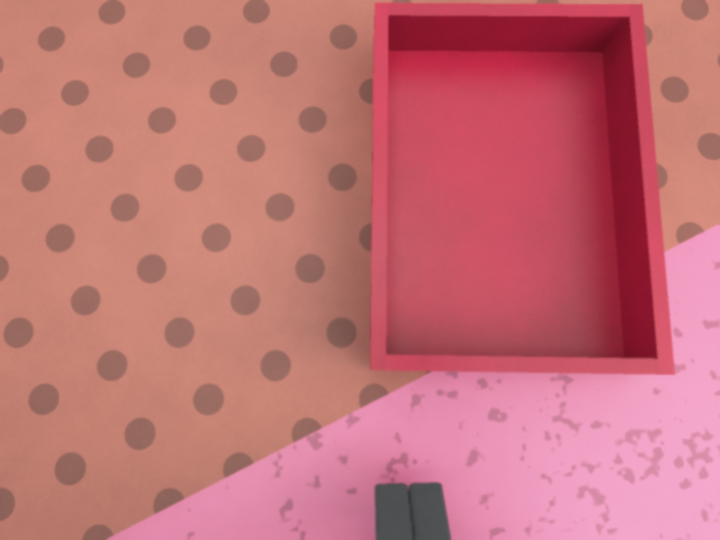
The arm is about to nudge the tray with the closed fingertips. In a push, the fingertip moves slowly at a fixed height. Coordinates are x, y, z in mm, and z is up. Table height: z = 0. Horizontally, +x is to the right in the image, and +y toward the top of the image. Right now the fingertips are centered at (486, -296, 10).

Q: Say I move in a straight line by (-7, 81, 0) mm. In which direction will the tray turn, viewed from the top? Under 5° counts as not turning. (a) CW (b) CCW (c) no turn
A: a

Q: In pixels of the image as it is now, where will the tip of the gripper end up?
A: (379, 211)

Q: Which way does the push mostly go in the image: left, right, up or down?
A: up

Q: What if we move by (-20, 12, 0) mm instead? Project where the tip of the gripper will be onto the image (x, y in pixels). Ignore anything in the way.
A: (332, 458)
